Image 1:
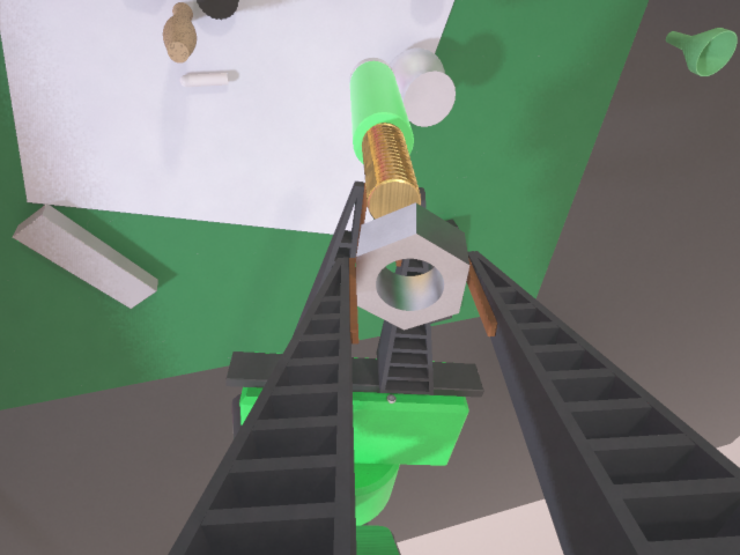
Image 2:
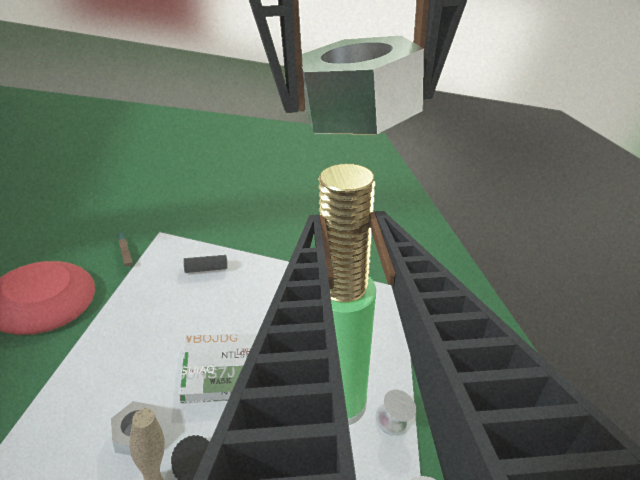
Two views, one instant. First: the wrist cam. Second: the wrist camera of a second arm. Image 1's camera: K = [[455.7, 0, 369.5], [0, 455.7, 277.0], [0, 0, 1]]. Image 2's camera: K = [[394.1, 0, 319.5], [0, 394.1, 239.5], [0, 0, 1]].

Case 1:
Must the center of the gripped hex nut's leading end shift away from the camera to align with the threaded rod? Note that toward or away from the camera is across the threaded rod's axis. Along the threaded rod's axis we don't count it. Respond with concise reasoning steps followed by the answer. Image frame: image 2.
Image 2: leading end at (361, 111), threaded rod at (346, 176)
Image 1: leading end at (410, 252), threaded rod at (394, 204)
Let g be the gap along the axis, d the offset away from image 2's camera, and s the offset to the right in image 2
s ≈ 4.0 mm
In image 2 it looks 19.4 mm out along the axis: 0.88 g + 0.47 d - 0.01 s = 19.4
In image 1 it looks 16.0 mm out along the axis: 0.51 g - 0.77 d + 0.39 s = 16.0
Solving: g = 23.7 mm, d = -3.0 mm
So: yes
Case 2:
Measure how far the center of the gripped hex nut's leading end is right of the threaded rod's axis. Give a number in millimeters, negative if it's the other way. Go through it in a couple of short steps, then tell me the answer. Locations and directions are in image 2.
Leading end at (361, 111), threaded rod at (346, 176)
Gap along the axis ≈ 23.7 mm
Pushed straight on, it lands at (358, 180)
Its miss has a component of 11.7 px right
Scale that way ≈ 2.9 px/mm
Offset = 11.7 / 2.9 = 4.0 mm
So: 4.0
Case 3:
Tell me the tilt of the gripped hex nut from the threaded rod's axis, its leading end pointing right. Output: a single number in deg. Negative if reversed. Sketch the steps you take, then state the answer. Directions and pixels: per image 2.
Leading end at (361, 111)
10 mm back along its center line: (358, 78)
If it were straight, that would be at (362, 77)
The difference has a component of 4.1 px left
At about 3.46 px/mm, that's 4.1 / 3.46 = 1.2 mm
Its back end leans asin(1.2 / 10) = 7° that way, so its leading end points right
So: 7
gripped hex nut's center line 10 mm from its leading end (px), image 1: (409, 271)
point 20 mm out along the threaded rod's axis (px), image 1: (400, 235)
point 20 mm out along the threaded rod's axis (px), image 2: (347, 119)
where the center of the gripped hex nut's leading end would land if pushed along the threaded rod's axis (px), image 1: (402, 213)
